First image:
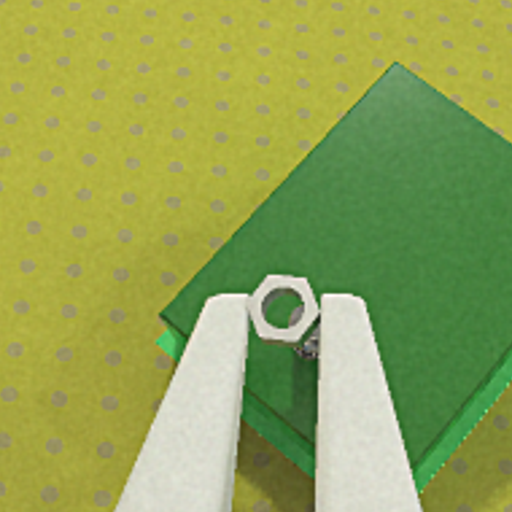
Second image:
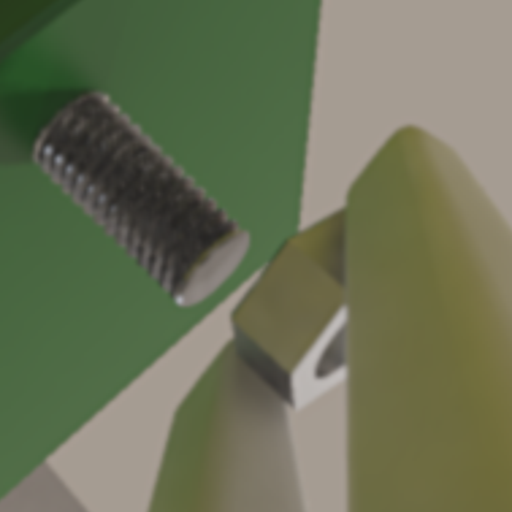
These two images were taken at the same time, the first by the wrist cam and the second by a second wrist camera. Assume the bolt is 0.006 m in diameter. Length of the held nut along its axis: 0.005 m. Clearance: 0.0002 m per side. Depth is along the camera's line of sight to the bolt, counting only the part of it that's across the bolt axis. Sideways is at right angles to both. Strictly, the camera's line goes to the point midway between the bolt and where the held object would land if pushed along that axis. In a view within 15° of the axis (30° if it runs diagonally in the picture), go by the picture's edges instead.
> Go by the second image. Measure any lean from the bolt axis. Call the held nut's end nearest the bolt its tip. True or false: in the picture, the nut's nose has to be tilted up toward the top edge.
True
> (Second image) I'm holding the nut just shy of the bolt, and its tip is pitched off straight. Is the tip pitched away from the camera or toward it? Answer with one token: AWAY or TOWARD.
AWAY
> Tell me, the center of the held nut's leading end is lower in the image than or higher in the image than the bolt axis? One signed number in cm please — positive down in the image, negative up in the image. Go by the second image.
-0.3
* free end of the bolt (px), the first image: x=307, y=322
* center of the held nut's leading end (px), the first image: x=287, y=315
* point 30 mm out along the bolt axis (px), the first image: x=296, y=258
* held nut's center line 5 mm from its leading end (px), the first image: x=282, y=307
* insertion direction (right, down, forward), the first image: [0.04, 0.41, 0.91]
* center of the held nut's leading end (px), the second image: x=289, y=277
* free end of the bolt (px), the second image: x=215, y=270
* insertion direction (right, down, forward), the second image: [-0.71, -0.62, 0.33]
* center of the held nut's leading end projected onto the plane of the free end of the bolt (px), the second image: x=243, y=233
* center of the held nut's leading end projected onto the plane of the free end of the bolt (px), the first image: x=288, y=322
